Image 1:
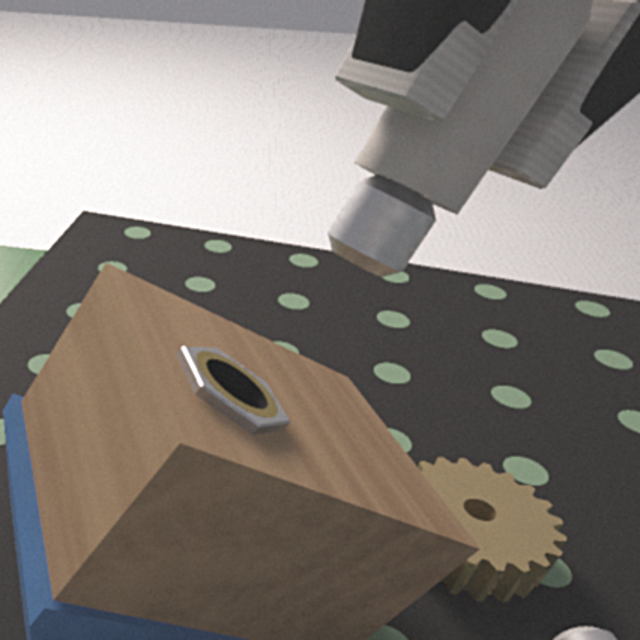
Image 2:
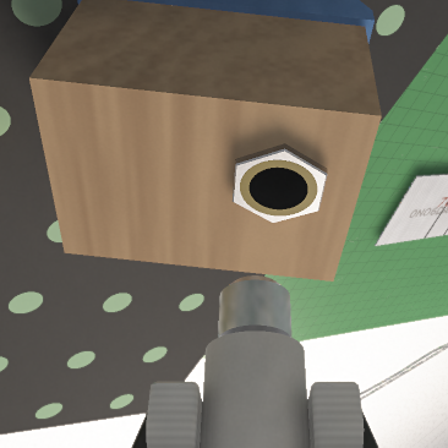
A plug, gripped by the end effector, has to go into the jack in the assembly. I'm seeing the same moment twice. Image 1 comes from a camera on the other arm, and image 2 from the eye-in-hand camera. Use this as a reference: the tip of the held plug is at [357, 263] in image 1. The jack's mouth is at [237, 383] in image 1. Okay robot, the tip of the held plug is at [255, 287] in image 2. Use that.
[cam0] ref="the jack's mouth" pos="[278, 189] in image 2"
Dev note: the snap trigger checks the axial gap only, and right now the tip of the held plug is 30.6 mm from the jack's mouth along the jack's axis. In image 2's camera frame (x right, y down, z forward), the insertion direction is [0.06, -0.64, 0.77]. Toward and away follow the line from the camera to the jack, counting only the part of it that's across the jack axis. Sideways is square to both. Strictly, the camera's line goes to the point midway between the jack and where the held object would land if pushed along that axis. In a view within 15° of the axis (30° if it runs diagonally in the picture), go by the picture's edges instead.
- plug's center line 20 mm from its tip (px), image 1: [426, 153]
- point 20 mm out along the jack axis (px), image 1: [302, 302]
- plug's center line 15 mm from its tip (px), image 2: [255, 357]
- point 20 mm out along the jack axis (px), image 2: [275, 250]
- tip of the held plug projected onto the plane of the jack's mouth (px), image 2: [262, 188]
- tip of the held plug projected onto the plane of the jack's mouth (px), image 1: [251, 389]
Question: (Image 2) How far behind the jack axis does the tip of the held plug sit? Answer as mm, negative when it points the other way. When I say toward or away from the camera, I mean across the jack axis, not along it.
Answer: 0.0
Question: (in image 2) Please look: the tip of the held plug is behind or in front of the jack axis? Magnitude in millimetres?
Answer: 0.0 mm
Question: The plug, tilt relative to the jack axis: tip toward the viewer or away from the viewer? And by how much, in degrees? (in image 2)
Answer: 8° toward
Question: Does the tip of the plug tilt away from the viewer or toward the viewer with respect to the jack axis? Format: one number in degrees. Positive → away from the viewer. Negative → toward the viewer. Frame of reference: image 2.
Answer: -8
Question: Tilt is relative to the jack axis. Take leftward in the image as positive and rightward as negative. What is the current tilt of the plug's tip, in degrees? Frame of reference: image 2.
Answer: 4°
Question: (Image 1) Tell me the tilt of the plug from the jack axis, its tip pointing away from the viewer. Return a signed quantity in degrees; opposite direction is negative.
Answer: -3
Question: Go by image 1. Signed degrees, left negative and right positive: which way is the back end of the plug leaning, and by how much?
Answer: -8°
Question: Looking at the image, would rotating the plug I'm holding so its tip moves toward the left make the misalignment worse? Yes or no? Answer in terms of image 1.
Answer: No
